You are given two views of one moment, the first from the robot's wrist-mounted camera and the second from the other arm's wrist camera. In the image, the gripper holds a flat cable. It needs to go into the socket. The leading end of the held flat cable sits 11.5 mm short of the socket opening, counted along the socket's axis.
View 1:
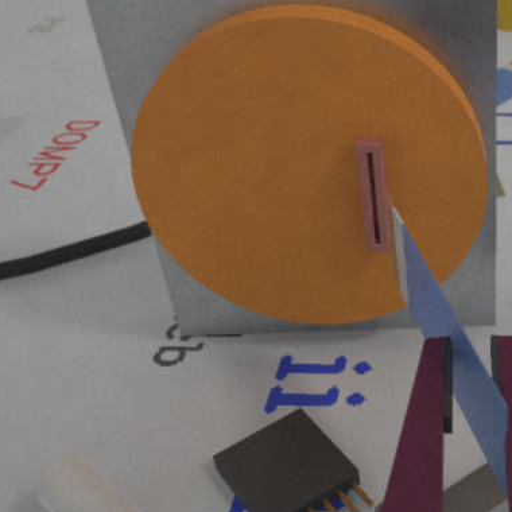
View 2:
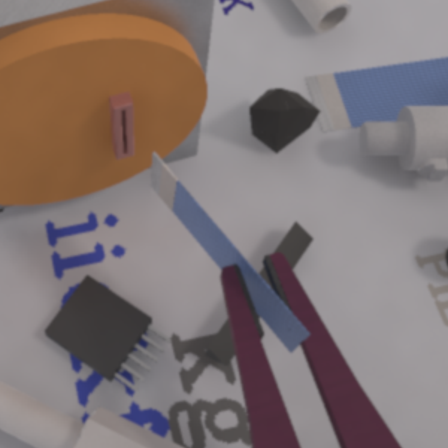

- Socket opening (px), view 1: (373, 200)
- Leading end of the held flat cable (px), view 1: (391, 240)
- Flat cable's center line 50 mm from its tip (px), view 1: (483, 411)
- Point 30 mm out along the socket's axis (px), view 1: (363, 281)
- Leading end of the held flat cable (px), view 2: (152, 169)
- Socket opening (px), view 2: (124, 133)
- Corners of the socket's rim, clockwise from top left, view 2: (121, 111), (125, 110), (127, 154), (123, 155)
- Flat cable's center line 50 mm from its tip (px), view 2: (274, 314)
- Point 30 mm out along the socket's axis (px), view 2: (157, 228)
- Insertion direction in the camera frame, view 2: [-0.27, -0.82, 0.50]
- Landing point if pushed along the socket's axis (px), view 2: (139, 135)
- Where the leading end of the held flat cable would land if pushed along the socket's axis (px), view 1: (394, 211)

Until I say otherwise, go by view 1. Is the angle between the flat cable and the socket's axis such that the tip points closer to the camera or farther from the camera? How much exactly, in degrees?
Closer, 1.5 degrees

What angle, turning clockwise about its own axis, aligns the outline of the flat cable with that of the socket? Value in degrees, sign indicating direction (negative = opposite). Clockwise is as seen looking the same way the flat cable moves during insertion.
+1.2

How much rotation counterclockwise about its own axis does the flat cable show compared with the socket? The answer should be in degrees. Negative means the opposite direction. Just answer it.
+1.2

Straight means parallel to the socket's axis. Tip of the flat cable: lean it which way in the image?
Right

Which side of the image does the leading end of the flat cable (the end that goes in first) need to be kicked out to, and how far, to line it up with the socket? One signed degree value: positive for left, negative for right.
-21.1°

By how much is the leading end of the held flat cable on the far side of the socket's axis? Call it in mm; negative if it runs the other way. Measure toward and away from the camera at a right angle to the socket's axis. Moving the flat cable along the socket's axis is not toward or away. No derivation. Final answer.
+2.3

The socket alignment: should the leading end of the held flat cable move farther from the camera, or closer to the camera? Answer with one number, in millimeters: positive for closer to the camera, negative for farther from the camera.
+2.3

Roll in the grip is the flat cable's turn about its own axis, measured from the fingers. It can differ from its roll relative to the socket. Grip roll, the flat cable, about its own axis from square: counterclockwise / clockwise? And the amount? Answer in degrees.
Clockwise, 0.2 degrees

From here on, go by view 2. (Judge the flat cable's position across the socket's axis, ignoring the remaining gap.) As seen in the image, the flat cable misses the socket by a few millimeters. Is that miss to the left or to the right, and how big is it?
To the right, 3.8 mm

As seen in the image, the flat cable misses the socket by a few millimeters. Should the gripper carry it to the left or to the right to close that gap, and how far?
To the left, 3.8 mm

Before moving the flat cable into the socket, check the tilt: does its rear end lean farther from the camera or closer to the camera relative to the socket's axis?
Farther

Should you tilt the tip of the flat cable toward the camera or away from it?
away
